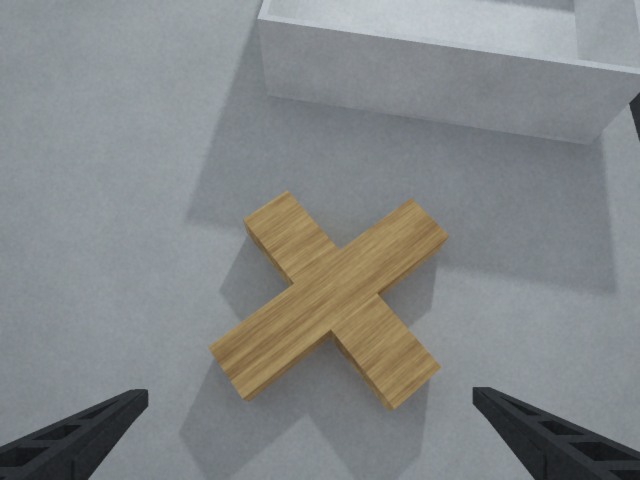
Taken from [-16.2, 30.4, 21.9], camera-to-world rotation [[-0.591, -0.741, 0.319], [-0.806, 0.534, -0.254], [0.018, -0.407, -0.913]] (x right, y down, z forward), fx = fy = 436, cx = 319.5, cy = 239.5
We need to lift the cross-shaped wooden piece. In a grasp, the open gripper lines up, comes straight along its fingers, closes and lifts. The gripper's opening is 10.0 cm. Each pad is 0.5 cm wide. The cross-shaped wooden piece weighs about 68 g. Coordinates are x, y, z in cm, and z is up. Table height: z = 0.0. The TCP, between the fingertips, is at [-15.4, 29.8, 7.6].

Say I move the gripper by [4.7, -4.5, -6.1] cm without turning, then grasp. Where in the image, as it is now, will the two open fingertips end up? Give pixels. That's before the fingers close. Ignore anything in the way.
[228, 268] and [429, 268]

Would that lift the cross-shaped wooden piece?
Yes.
